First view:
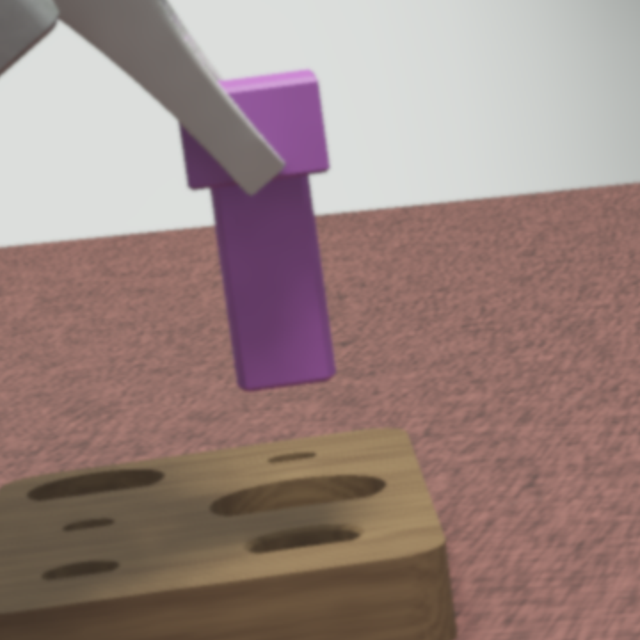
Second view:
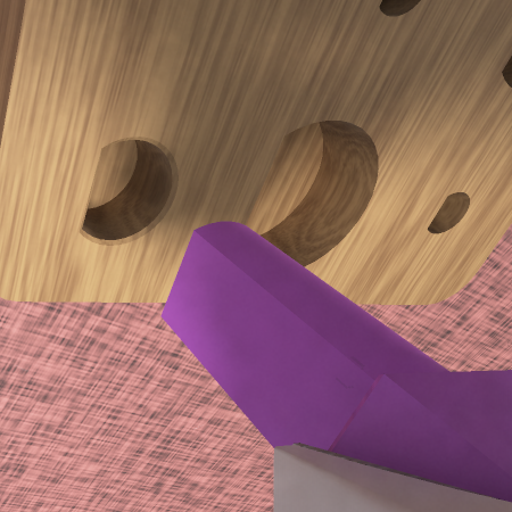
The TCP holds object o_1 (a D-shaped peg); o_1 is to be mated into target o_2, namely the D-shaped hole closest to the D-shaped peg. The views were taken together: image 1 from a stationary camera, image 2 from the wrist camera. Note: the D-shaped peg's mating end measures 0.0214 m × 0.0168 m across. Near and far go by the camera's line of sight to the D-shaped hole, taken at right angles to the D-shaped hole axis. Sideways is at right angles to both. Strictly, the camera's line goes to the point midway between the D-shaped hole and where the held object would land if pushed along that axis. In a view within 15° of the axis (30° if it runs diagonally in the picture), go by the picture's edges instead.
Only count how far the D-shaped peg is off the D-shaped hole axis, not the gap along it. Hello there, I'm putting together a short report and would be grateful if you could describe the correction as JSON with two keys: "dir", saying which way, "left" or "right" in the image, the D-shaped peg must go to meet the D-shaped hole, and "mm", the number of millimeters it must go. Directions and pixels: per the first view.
{"dir": "left", "mm": 1}
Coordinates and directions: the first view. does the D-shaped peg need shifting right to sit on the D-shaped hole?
no
